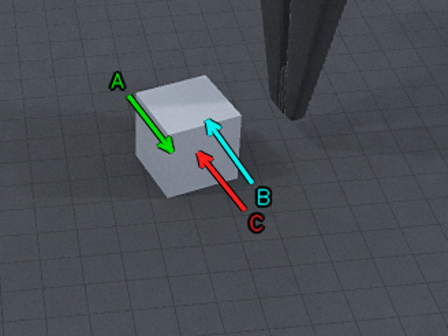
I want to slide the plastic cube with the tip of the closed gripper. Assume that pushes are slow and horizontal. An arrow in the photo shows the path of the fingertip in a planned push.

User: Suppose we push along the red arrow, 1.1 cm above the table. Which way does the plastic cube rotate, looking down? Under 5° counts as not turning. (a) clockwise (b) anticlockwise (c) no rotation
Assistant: c
